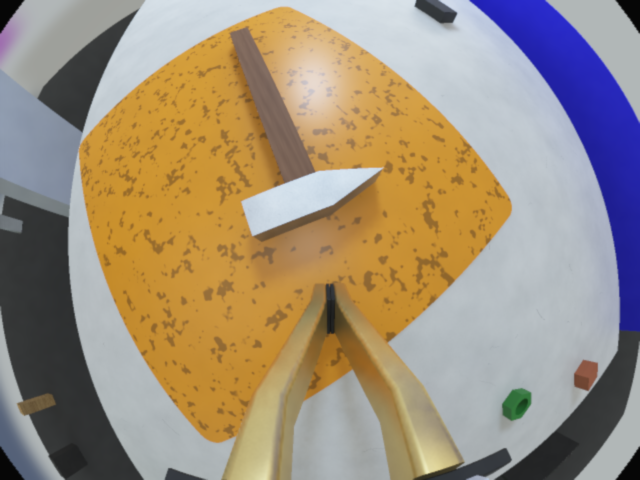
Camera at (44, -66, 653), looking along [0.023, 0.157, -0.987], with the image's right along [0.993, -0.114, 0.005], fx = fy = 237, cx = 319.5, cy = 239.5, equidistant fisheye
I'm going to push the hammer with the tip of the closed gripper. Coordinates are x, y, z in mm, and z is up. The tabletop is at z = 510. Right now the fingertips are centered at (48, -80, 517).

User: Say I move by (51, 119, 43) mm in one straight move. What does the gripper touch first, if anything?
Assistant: Nothing

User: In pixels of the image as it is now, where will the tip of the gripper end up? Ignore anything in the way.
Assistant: (393, 77)

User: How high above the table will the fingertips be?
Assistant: 50 mm

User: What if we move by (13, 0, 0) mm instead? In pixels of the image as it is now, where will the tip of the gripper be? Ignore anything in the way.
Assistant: (351, 298)
